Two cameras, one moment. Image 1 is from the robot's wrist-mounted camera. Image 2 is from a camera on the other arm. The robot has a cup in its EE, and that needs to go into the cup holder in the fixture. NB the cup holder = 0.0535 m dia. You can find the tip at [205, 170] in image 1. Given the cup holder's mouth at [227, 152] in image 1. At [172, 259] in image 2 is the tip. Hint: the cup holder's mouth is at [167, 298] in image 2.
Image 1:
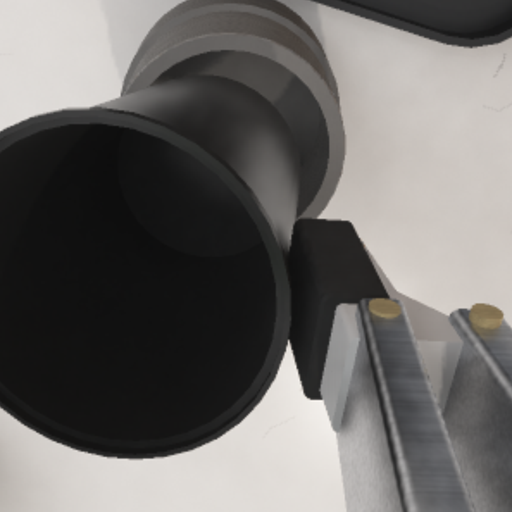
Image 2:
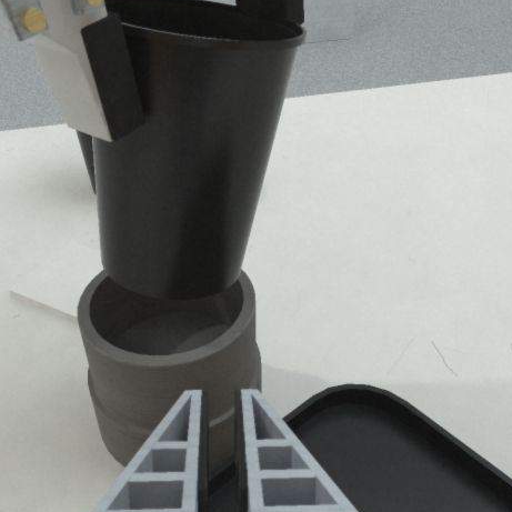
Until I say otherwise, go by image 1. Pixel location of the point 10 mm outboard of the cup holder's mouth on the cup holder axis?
[226, 165]
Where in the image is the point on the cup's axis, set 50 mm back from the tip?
[150, 239]
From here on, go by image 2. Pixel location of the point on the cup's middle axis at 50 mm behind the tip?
[185, 116]
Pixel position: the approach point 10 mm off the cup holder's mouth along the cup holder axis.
[164, 276]
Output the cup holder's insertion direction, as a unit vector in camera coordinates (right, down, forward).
[0.02, 0.80, 0.60]
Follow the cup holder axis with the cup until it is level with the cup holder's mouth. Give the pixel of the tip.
[175, 290]
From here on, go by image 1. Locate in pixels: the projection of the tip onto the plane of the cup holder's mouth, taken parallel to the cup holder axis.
[207, 153]
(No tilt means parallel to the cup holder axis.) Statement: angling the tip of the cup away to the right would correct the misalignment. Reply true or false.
false
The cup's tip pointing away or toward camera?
away
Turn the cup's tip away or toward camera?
toward
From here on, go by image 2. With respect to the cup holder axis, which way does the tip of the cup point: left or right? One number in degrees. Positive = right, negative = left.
-10
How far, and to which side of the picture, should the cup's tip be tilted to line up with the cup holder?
10° to the right
